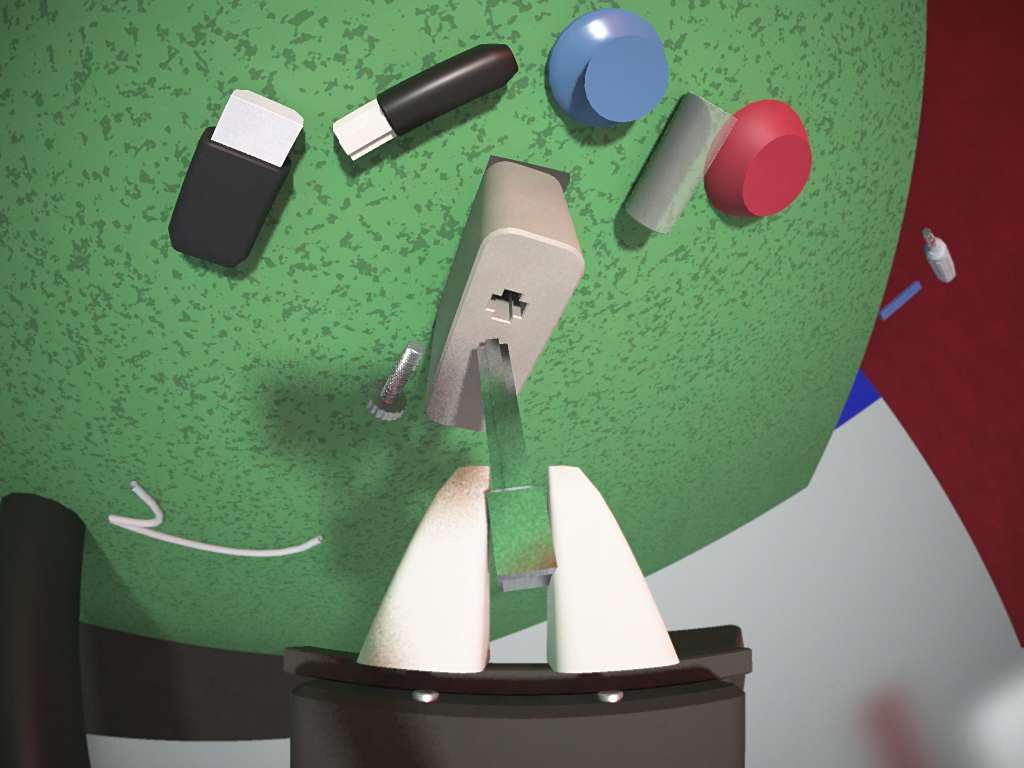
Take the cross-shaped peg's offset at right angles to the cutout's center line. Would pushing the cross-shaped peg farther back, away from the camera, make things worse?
Yes

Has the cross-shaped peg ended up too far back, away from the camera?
Yes

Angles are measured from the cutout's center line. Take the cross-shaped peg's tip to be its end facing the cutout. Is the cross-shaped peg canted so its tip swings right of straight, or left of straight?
Left

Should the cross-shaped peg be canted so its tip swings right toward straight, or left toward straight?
Right

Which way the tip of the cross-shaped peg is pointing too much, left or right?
It points too much to the left.

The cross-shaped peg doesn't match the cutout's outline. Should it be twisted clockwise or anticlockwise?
clockwise

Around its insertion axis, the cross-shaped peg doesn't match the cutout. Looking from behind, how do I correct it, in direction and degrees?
Clockwise by 20.3°

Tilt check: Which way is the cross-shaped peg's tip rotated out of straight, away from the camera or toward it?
The tip is rotated 6.2° toward the camera.

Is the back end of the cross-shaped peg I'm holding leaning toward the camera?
No.

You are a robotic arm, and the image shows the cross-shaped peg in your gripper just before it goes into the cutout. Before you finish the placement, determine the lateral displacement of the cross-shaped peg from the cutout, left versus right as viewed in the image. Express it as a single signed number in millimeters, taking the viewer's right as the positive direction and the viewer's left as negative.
-4.4 mm

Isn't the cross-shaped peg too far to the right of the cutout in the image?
No
